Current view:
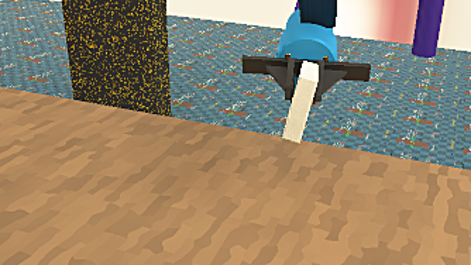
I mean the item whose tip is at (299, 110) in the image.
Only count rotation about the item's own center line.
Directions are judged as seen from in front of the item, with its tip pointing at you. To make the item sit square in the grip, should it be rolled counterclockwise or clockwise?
counterclockwise
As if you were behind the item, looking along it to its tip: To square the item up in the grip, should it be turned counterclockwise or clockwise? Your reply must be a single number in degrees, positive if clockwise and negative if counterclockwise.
+11.9
